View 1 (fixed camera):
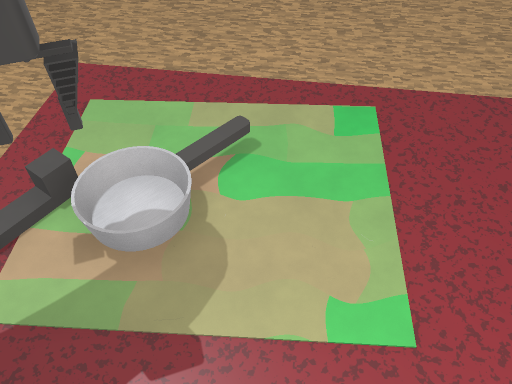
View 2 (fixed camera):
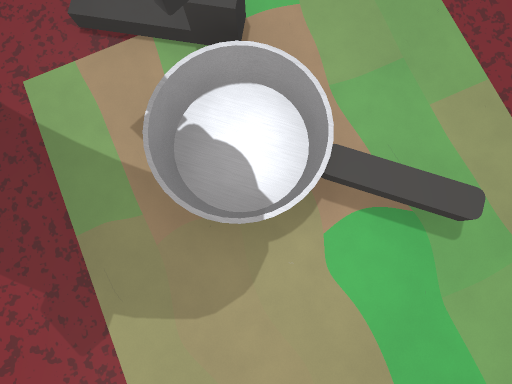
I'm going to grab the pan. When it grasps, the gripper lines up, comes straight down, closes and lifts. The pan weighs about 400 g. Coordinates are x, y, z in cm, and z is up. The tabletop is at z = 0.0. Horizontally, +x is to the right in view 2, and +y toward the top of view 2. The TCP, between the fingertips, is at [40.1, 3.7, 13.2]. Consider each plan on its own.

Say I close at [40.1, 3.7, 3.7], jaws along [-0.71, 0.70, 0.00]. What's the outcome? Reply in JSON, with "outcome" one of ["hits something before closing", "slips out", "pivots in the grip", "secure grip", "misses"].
{"outcome": "pivots in the grip"}

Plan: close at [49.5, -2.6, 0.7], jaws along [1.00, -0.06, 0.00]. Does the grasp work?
No

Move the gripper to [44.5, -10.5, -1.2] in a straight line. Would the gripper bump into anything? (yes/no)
yes

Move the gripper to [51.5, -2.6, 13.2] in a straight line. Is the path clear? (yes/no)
yes
